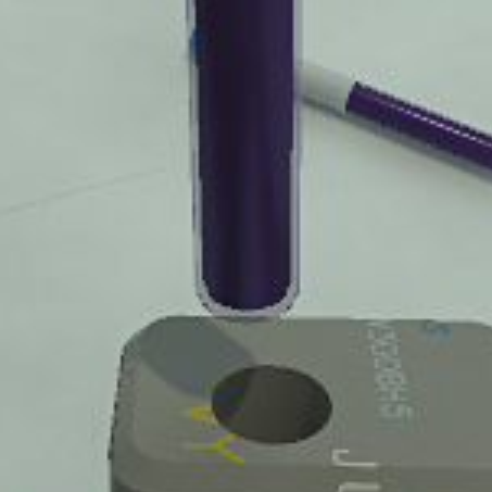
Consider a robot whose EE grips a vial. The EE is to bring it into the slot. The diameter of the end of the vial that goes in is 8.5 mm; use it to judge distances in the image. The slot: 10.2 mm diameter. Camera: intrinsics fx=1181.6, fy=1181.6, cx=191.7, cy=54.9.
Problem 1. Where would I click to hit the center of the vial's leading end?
[247, 296]
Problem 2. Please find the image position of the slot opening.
[271, 403]
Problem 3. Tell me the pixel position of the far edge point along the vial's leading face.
[248, 270]
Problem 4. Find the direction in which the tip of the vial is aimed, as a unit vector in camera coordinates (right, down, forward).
[0.03, 0.93, 0.38]
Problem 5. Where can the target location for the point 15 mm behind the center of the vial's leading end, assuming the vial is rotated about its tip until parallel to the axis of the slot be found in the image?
[251, 130]
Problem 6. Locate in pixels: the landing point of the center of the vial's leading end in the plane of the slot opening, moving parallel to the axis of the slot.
[244, 397]
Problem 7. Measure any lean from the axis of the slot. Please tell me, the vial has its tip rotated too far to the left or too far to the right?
Too far to the right.
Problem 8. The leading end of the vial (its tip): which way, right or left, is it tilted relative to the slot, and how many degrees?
Right, 1.8°
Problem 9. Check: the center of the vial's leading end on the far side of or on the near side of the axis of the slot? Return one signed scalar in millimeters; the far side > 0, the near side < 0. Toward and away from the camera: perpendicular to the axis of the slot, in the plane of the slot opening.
0.6
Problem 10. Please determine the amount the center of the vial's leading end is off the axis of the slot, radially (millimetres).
2.3
